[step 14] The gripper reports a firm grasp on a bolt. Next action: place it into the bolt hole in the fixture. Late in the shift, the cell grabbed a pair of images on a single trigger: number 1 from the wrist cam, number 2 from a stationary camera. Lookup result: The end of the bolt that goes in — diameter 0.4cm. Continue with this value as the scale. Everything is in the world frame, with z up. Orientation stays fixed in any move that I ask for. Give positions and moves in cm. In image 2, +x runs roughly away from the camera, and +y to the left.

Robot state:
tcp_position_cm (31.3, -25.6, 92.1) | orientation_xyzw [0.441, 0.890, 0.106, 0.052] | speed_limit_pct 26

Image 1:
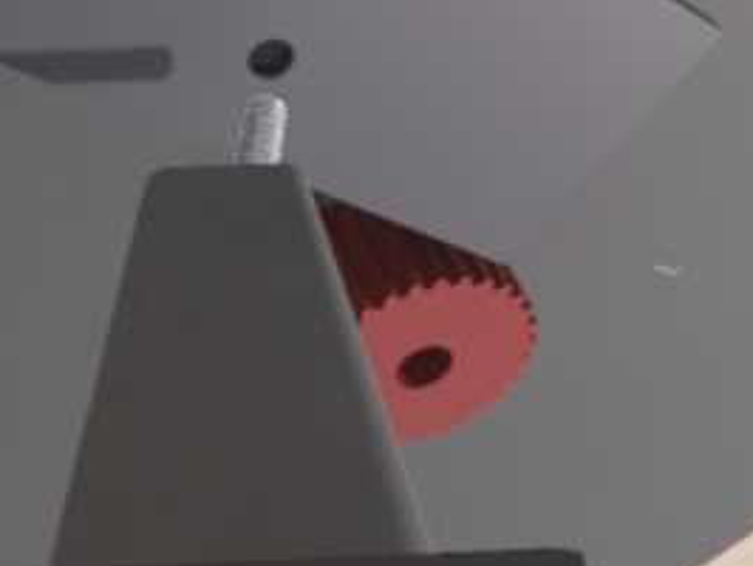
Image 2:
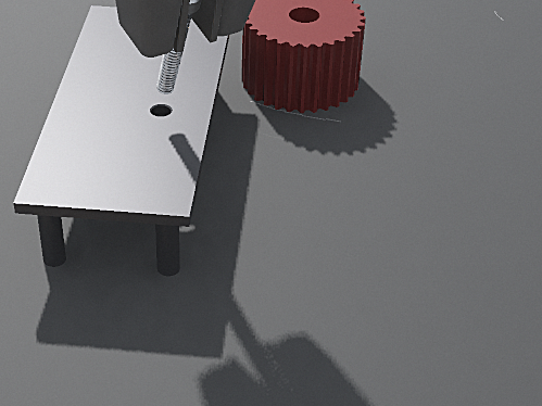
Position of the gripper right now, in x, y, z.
(31.3, -25.6, 92.1)
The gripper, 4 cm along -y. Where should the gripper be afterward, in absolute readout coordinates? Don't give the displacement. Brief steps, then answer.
Now at (31.3, -25.6, 92.1)
Move by (0.0, -4.0, 0.0)
x: 31.3 + 0.0 = 31.3
y: -25.6 - 4.0 = -29.6
z: 92.1 + 0.0 = 92.1
=> (31.3, -29.6, 92.1)
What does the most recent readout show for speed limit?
26%
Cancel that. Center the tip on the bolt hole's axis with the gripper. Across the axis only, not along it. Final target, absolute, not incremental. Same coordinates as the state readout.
(31.5, -25.5, 92.1)
